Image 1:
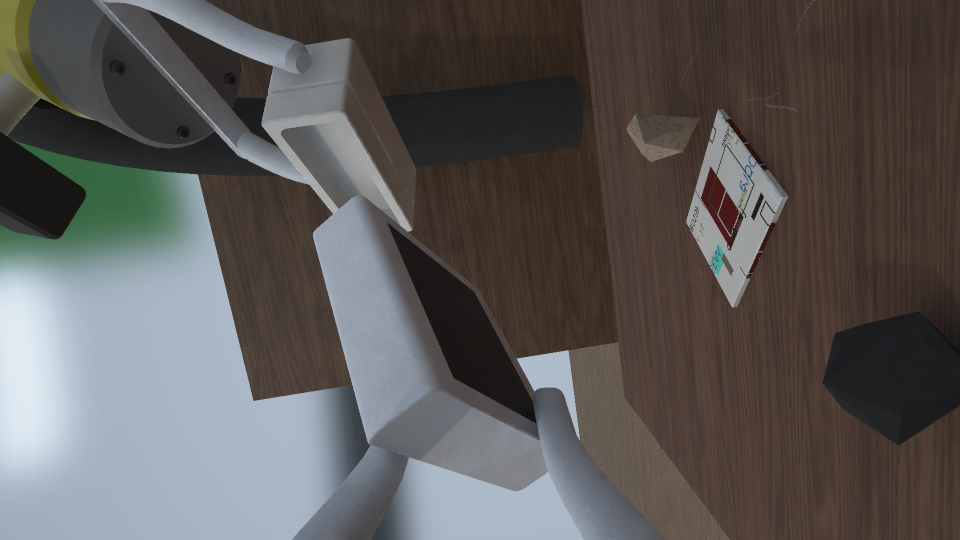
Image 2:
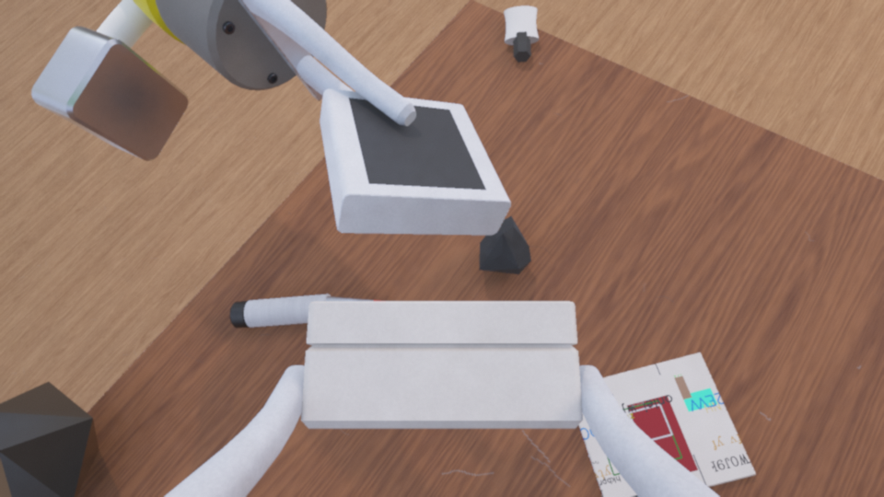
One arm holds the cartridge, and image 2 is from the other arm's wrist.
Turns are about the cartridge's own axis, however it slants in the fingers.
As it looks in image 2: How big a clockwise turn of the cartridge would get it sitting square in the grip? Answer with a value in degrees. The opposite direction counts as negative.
-34
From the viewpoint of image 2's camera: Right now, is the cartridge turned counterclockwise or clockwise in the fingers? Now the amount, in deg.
34° clockwise
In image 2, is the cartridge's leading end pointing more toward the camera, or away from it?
Toward
